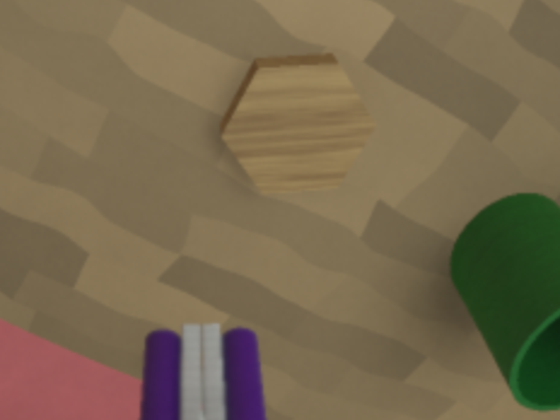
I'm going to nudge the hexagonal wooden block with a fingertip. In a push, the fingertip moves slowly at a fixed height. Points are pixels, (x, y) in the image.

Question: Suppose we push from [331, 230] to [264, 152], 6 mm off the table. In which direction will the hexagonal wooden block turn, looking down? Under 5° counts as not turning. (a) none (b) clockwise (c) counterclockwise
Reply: b
